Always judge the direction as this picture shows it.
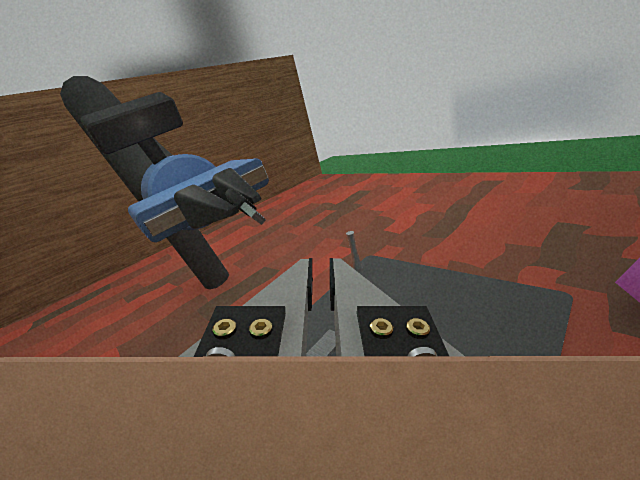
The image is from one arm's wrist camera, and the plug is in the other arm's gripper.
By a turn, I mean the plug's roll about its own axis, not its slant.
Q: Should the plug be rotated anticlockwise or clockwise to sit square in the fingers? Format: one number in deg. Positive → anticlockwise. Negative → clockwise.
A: -29

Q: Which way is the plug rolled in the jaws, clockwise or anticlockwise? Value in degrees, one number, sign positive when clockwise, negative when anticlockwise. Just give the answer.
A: -29
